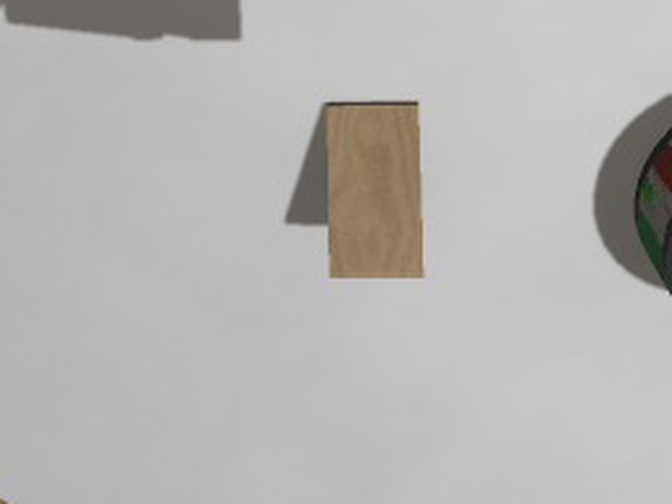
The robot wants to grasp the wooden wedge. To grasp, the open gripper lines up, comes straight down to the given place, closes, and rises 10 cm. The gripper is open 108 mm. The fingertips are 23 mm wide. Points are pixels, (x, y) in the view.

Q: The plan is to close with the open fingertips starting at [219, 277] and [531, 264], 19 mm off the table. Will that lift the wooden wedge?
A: Yes
